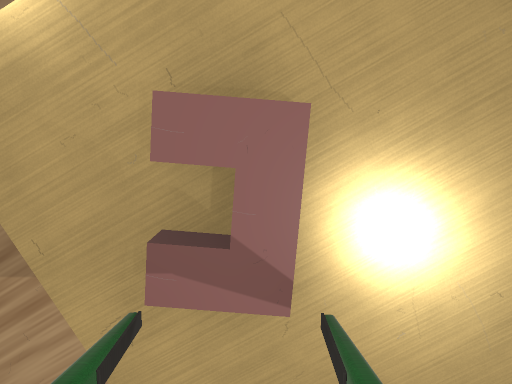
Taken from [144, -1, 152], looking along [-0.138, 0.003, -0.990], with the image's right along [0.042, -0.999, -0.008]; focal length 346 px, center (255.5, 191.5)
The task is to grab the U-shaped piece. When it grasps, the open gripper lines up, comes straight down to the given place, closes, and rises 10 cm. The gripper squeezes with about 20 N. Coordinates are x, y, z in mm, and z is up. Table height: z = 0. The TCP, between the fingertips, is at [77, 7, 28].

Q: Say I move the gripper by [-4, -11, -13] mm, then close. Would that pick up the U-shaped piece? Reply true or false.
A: false
